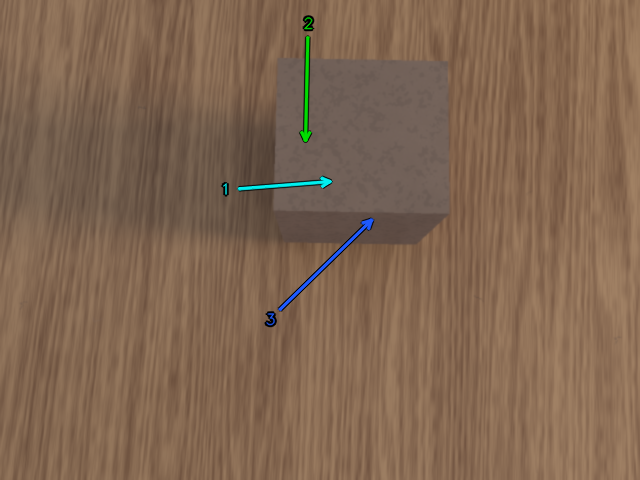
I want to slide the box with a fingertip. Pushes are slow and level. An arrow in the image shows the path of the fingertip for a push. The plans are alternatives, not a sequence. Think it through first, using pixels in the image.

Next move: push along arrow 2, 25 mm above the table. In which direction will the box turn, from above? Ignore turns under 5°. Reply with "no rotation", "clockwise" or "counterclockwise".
Center of mass: [355, 163]
Path: [307, 37] to [305, 140]
Looking along the push, its line passes 23 mm right of the center of mass.
Pushing on the right turns it counterclockwise.
Answer: counterclockwise

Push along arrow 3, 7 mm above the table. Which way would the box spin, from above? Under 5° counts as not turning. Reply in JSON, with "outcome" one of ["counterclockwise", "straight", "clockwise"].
Center of mass: [355, 163]
Path: [280, 309] to [371, 220]
Looking along the push, its line passes 21 mm right of the center of mass.
Pushing on the right turns it counterclockwise.
Answer: {"outcome": "counterclockwise"}
